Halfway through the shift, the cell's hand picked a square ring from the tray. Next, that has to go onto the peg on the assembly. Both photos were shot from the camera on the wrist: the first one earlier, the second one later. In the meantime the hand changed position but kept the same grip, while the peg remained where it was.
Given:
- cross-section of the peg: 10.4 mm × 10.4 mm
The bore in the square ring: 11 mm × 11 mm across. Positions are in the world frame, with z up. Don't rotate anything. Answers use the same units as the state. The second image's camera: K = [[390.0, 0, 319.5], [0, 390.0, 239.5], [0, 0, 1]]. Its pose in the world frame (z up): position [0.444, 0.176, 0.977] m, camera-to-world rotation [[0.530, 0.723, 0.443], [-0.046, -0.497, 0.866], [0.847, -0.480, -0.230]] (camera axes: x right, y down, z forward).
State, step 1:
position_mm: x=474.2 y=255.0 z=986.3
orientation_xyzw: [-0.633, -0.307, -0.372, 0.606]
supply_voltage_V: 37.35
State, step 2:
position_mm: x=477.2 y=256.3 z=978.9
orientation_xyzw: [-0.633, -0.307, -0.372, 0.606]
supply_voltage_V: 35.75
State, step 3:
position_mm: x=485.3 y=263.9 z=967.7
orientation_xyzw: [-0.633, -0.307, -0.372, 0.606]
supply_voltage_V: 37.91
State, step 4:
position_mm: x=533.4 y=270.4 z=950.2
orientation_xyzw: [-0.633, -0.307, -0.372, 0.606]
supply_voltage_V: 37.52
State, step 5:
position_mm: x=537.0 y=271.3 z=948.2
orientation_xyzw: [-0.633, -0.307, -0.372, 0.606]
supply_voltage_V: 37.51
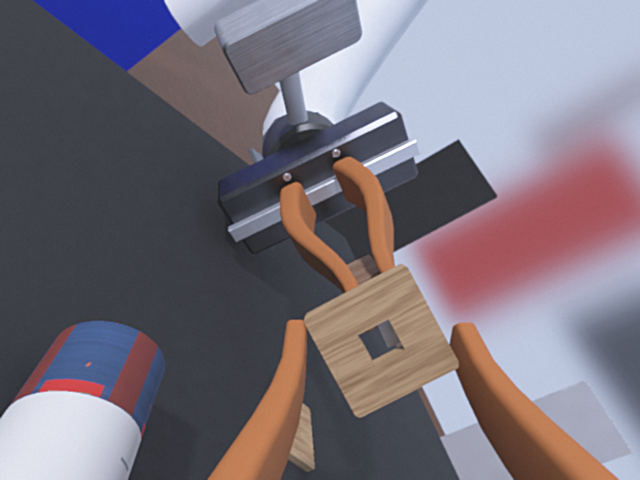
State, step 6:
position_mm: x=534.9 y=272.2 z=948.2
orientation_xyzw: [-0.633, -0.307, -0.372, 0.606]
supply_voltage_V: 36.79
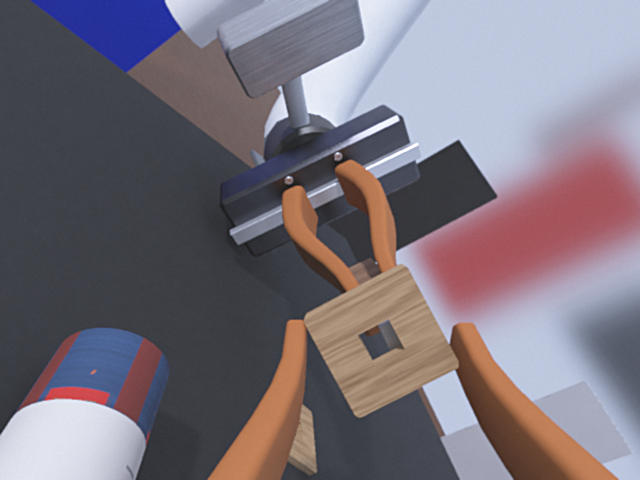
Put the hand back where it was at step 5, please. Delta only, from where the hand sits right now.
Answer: x=2.1 y=-0.9 z=0.0
